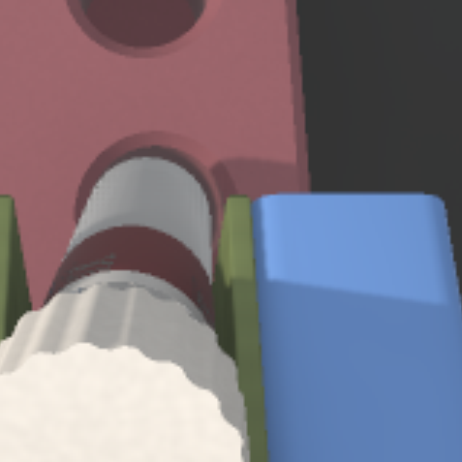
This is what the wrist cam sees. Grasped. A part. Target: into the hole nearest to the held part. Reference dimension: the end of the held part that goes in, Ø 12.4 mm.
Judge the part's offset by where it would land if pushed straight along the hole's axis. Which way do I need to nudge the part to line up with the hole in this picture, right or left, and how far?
Right, 1.0 mm

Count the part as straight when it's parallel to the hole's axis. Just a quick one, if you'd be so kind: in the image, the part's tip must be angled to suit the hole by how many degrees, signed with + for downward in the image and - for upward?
+16.5°

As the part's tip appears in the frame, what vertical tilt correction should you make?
Tip tilted down

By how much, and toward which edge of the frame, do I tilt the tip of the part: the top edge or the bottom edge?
16.5° toward the bottom edge

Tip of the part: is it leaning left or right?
Right.

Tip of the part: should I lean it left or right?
Left.
